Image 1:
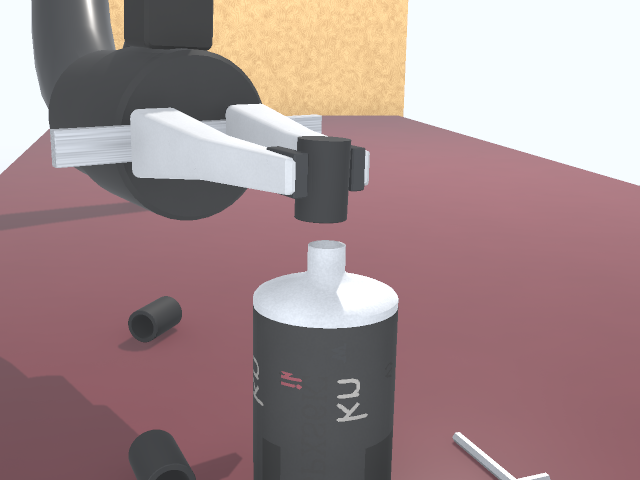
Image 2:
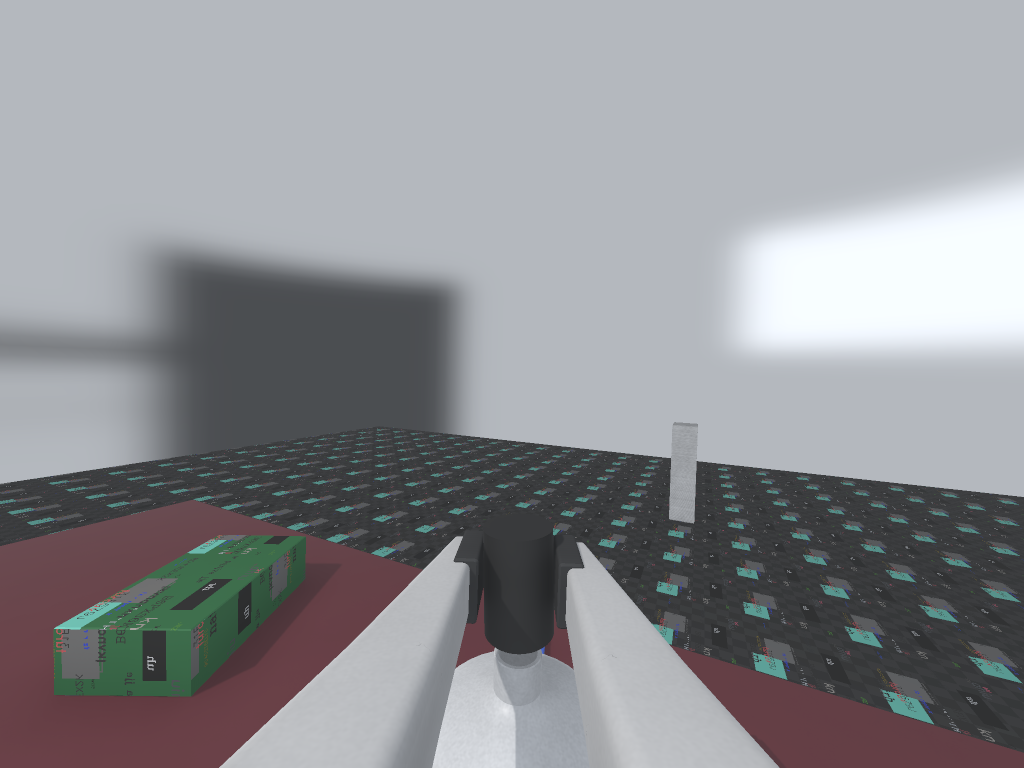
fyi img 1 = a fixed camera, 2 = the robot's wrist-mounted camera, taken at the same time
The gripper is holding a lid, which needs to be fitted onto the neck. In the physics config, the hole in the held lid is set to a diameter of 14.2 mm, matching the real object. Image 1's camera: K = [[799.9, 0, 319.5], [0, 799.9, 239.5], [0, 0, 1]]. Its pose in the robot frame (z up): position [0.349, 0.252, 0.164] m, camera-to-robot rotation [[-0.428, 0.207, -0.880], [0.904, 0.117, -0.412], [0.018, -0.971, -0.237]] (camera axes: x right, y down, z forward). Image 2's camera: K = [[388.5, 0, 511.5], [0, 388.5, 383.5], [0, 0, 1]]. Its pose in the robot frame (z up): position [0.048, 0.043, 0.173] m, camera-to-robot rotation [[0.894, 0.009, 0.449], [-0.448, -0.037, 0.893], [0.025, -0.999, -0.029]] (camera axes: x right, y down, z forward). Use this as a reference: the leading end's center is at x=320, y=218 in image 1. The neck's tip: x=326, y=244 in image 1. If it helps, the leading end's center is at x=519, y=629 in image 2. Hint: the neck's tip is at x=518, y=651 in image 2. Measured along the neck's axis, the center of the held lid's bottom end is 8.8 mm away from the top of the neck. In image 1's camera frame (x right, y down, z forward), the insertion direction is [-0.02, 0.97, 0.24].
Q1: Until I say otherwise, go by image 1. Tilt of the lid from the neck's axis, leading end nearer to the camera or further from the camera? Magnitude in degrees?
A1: 1 degree nearer

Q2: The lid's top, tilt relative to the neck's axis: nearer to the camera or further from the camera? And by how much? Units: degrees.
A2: 1 degree further
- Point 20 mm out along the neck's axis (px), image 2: x=519, y=581
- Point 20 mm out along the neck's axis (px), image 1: x=327, y=188
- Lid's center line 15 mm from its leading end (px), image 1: x=322, y=176

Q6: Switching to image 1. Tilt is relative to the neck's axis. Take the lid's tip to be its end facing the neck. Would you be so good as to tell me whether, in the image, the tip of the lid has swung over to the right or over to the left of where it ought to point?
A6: It has swung 2° over to the left.

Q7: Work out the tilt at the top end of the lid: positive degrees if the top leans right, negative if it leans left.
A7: +2°

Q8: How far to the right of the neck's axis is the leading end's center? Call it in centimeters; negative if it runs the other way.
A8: -0.24
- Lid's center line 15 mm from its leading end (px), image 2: x=518, y=575
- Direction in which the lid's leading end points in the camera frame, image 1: [-0.05, 0.98, 0.21]
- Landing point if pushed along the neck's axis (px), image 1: x=320, y=242
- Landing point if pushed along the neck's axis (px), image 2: x=518, y=661
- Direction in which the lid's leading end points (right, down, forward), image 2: [0.01, 1.00, 0.03]

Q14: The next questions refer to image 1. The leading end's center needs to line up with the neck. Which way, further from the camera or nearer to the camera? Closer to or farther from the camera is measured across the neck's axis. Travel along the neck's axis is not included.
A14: Nearer

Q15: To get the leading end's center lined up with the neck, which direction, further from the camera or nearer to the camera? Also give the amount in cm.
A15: 0.30 cm nearer
